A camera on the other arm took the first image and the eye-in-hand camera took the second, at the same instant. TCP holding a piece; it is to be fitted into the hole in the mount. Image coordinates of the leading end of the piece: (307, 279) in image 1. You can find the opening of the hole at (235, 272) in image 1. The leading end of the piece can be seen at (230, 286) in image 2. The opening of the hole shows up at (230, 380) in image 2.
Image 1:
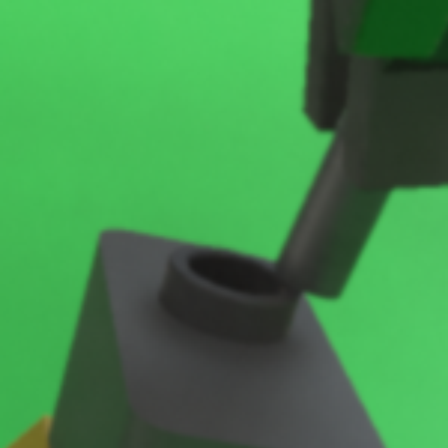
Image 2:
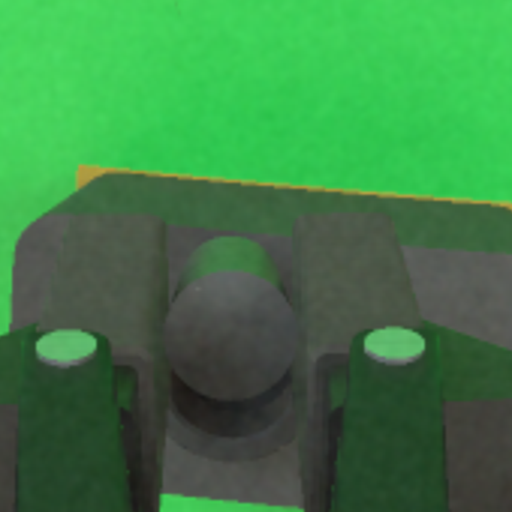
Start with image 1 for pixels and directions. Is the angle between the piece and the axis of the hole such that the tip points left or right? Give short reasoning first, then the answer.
Tip at (307, 279)
10 mm back along its center line: (332, 226)
If it were straight, that would be at (325, 222)
The difference has a component of 7.9 px right
At about 6.33 px/mm, that's 7.9 / 6.33 = 1.2 mm
Its back end leans asin(1.2 / 10) = 7° that way, so its tip points left
=> left
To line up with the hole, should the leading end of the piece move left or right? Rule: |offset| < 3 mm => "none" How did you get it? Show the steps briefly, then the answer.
Tip at (307, 279), hole at (235, 272)
Gap along the axis ≈ 1.0 mm
Pushed straight in, it lands at (306, 284)
Its miss has a component of 71.1 px right
Scale that way ≈ 6.25 px/mm
Offset = 71.1 / 6.25 = 11.4 mm
=> left
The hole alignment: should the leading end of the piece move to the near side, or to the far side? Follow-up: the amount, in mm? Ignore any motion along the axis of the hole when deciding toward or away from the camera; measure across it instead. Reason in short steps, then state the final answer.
Image 1: tip at (307, 279), hole at (235, 272)
Image 2: tip at (230, 286), hole at (230, 380)
Let g be the gap along the axis, d the offset away from image 1's camera, and s the offset to the right in image 1
s ≈ 11.4 mm
In image 1 it looks 2.3 mm out along the axis: 0.94 g + 0.34 d - 0.01 s = 2.3
In image 2 it looks -3.1 mm across the axis (right is positive): -0.99 d + 0.12 s = -3.1
Solving: g = 0.9 mm, d = 4.5 mm
=> near side, 4.5 mm
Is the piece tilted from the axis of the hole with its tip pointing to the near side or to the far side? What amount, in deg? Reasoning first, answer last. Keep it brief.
Tip at (307, 279)
10 mm back along its center line: (332, 226)
If it were straight, that would be at (325, 222)
The difference has a component of 0.8 px to the near side
At about 1.83 px/mm, that's 0.8 / 1.83 = 0.4 mm
Its back end leans asin(0.4 / 10) = 2° that way, so its tip points to the far side
=> far side, 2 degrees
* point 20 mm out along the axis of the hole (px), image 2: (213, 435)
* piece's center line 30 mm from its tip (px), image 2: (230, 326)
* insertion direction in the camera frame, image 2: [0.09, -0.03, 1.00]
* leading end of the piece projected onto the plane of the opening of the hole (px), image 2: (230, 284)
